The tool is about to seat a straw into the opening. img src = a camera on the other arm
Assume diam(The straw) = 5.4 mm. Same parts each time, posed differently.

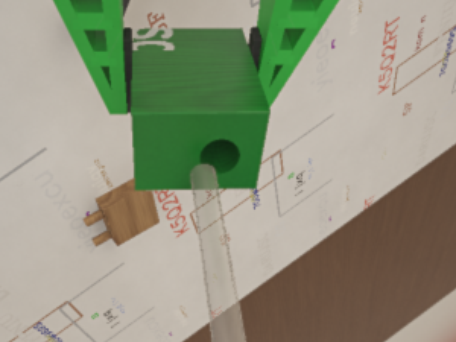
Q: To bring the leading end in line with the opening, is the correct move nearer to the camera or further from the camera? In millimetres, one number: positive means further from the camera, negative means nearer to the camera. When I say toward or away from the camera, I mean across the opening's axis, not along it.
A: -0.4
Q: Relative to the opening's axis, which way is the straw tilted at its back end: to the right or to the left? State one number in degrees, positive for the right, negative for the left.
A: 0
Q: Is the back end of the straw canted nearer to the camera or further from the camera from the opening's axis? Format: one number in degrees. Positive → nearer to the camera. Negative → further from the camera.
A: -5
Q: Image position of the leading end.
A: [202, 174]

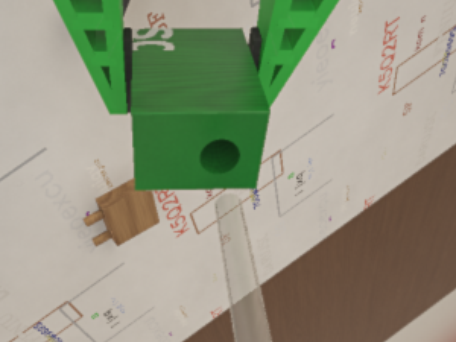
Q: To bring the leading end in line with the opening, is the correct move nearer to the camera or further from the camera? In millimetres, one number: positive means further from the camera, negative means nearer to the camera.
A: -0.5
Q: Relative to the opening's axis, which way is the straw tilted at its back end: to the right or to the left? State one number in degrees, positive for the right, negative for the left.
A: 0
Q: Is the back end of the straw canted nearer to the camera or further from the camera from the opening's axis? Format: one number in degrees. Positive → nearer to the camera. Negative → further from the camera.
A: 0
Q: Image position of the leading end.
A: [228, 204]

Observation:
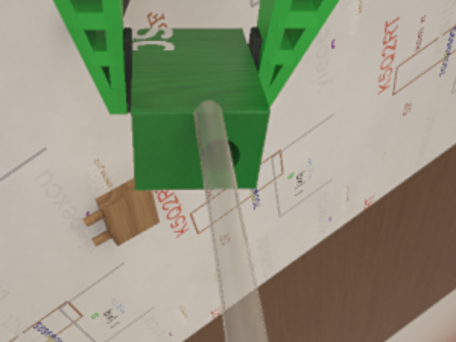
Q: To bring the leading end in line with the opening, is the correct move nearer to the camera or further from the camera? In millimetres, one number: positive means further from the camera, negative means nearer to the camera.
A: 11.9
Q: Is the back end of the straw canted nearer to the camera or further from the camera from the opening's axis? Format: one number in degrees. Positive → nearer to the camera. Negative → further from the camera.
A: -4
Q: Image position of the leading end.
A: [207, 113]

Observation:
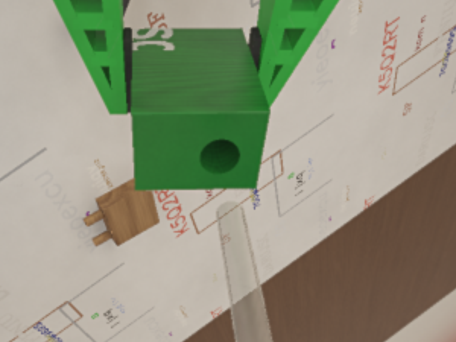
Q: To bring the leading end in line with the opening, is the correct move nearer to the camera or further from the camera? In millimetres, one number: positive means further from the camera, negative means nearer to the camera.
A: 0.0
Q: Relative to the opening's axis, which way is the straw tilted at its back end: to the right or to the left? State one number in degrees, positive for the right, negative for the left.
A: 0
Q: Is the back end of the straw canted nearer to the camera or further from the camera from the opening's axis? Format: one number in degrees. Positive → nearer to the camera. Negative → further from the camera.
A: 0
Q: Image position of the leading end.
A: [230, 212]

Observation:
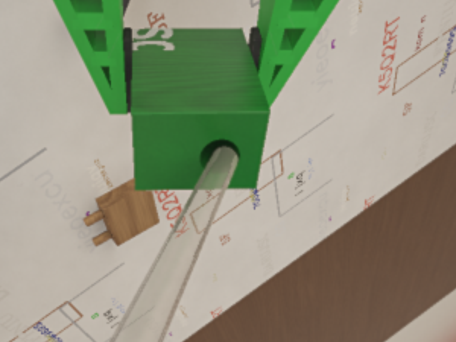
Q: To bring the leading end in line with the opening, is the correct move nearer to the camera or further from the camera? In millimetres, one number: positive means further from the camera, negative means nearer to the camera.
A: 1.4
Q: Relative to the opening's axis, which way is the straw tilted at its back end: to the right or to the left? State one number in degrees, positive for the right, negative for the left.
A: -13
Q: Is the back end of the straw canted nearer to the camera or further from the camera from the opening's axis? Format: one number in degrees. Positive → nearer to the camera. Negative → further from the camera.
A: 18
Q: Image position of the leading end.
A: [224, 159]

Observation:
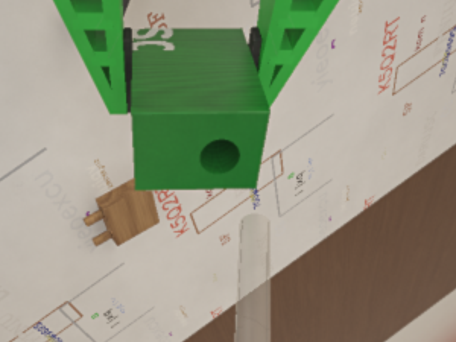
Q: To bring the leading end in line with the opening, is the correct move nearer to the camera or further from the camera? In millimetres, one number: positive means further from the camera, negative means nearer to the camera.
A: 0.3
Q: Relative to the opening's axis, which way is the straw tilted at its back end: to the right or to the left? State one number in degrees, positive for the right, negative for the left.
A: -11
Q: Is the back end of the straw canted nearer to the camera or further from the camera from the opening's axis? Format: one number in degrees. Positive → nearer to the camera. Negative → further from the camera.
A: -8
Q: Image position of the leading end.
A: [254, 223]

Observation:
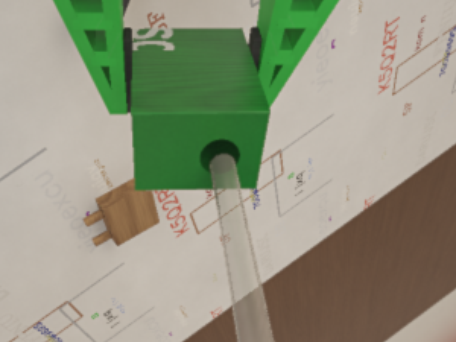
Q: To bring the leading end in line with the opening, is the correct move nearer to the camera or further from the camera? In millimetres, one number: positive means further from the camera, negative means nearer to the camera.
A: -1.5
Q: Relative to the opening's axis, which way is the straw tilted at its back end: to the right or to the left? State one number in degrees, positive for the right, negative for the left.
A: 0
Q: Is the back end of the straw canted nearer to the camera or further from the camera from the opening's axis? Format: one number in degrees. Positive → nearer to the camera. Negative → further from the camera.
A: 0
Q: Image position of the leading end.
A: [222, 164]

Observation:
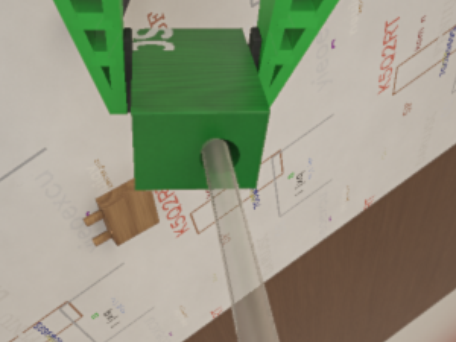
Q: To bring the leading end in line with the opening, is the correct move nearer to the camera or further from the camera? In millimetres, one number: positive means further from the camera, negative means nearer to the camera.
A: 4.0
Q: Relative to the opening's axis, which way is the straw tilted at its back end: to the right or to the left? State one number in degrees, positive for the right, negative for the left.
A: 2
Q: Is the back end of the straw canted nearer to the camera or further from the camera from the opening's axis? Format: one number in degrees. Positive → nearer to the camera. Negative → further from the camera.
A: 1
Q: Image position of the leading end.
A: [214, 150]
